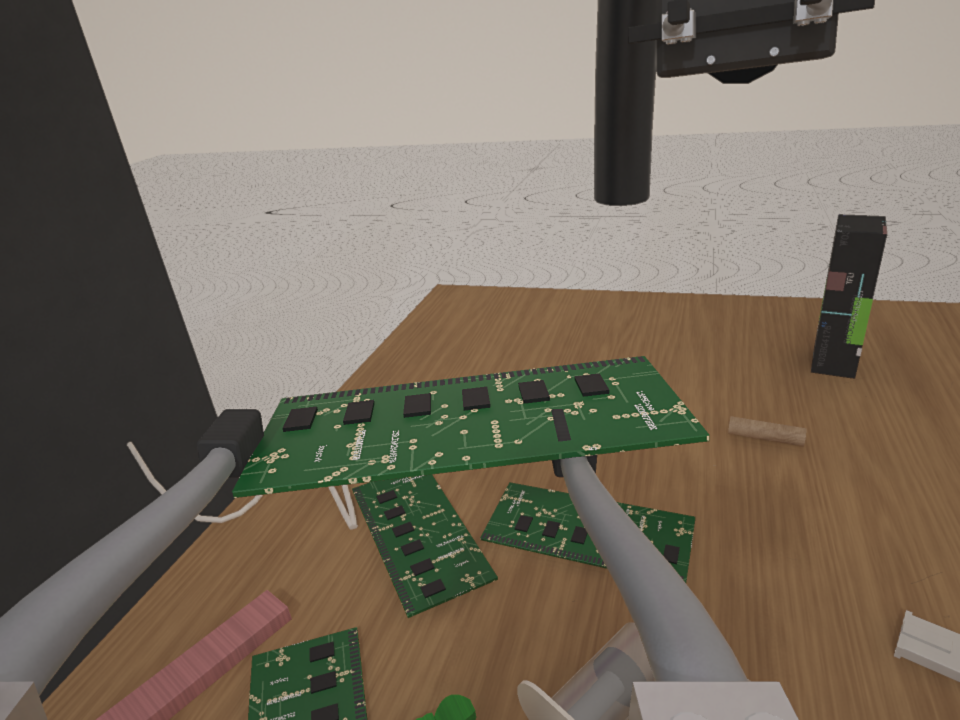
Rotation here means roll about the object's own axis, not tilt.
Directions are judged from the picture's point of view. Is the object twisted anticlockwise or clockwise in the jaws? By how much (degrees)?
anticlockwise, 6°

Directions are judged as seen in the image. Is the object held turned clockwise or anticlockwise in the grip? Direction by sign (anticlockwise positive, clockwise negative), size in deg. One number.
6
